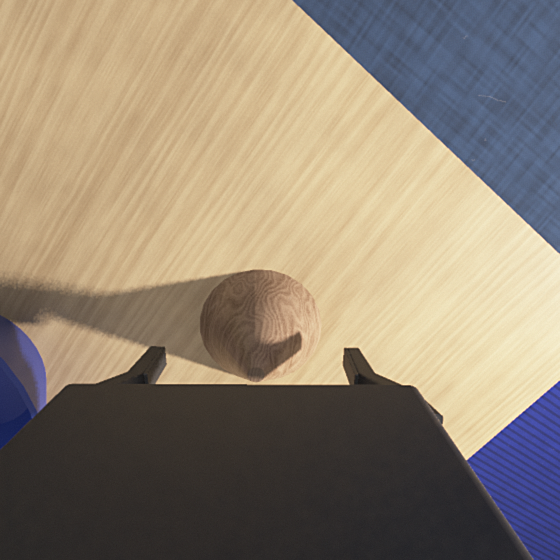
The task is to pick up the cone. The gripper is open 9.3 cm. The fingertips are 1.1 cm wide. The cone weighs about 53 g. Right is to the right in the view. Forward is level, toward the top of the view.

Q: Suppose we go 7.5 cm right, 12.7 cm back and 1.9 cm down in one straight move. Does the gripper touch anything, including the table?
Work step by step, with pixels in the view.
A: Path of the gripper's tip: (254, 355) to (368, 502)
Height above the table: 3.4 cm to 1.5 cm
Nothing is in the way.
Answer: No
